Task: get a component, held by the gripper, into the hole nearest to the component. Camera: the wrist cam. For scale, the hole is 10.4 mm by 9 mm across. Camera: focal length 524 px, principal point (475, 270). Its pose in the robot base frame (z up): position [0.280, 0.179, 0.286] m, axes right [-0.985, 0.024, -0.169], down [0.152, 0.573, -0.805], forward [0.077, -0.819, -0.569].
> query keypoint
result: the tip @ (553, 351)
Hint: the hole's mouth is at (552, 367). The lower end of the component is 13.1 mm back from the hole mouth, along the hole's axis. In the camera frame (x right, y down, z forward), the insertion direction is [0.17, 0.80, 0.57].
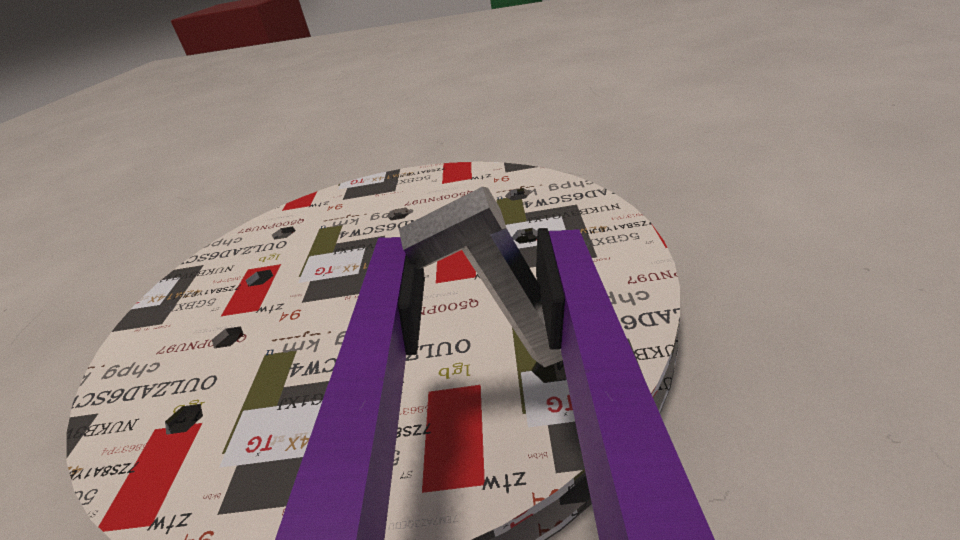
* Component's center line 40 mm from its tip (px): (461, 203)
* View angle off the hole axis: 44°
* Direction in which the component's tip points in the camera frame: [0.48, 0.74, 0.48]
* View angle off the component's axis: 50°
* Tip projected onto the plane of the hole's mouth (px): (558, 392)

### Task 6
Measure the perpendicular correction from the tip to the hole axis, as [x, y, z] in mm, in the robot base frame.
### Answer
[0.2, -7.9, 0.0]

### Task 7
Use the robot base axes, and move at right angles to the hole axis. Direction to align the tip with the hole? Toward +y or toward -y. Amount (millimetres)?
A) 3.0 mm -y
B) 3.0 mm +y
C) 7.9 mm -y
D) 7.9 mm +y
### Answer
C

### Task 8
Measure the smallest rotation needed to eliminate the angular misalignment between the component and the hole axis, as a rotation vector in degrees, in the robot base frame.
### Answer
[-3, -19, 0]

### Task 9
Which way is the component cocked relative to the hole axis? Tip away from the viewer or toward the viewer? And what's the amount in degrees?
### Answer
Toward, 1°

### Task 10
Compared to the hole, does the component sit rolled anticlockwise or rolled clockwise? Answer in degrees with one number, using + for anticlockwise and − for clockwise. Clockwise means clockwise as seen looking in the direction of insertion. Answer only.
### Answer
0

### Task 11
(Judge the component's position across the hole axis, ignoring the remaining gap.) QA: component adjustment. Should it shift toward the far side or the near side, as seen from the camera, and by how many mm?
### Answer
Far side, 7.9 mm

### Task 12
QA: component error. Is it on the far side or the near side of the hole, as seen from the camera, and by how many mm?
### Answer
Near side, 7.9 mm

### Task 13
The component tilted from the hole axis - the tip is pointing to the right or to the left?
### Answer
Right

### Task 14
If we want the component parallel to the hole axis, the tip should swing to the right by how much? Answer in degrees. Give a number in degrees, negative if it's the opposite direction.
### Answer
-19
